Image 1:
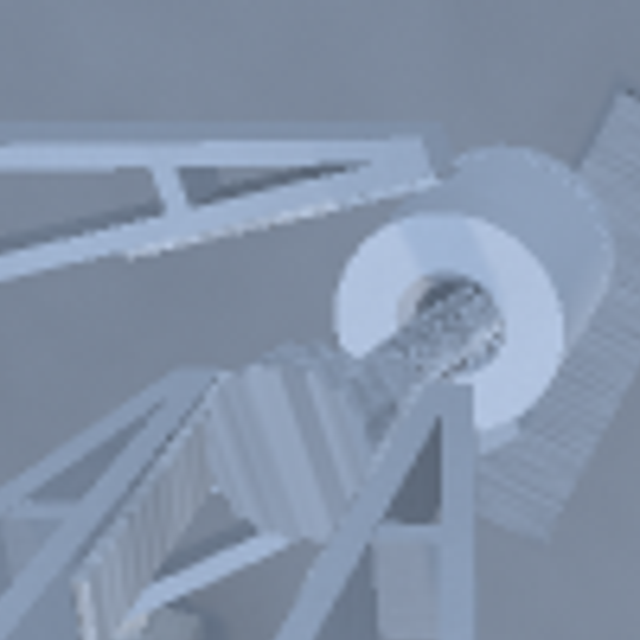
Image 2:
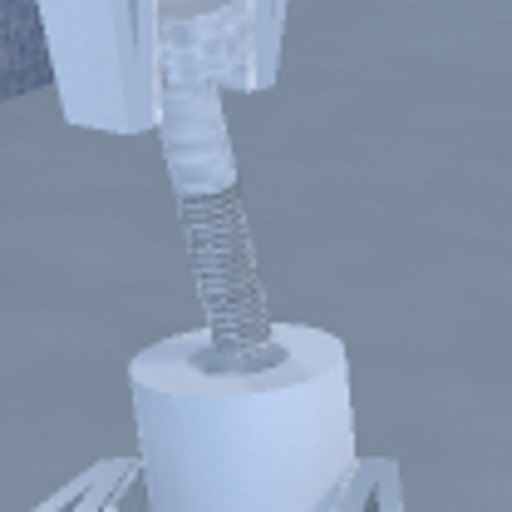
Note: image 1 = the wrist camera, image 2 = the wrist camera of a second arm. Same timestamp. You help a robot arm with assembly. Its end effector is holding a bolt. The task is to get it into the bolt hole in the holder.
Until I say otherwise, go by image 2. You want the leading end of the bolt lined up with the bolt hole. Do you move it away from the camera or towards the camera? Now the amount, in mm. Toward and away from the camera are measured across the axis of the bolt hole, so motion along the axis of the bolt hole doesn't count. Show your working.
Image 2: leading end at (243, 342), bolt hole at (238, 357)
Image 1: leading end at (474, 319), bolt hole at (449, 324)
Let g be the gap along the axis, d the offset away from image 2's camera, and s the offset to the right in image 2
s ≈ 0.7 mm
In image 2 it looks 1.4 mm out along the axis: 0.94 g + 0.33 d = 1.4
In image 1 it looks -1.7 mm out along the axis: 0.39 g - 0.87 d + 0.3 s = -1.7
Solving: g = 0.6 mm, d = 2.5 mm
Answer: towards, 2.5 mm
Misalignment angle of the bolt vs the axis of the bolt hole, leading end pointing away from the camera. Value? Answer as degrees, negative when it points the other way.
8
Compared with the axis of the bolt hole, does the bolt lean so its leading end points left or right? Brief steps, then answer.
Leading end at (243, 342)
30 mm back along its center line: (173, 46)
If it were straight, that would be at (204, 31)
The difference has a component of 33.1 px left
At about 11.49 px/mm, that's 33.1 / 11.49 = 2.9 mm
Its tail end leans asin(2.9 / 30) = 6° that way, so its leading end points right
Answer: right
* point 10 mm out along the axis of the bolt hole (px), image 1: (420, 361)
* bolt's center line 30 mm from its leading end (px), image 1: (315, 434)
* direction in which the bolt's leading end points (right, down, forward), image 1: [0.24, -0.34, 0.91]
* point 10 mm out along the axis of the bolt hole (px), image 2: (225, 258)
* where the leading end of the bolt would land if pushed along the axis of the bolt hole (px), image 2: (244, 348)
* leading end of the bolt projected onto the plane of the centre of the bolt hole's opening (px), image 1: (476, 317)
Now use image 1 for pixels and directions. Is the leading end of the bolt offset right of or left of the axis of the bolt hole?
right
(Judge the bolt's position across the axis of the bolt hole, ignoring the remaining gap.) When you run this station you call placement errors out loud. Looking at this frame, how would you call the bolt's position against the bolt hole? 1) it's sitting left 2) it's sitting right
2
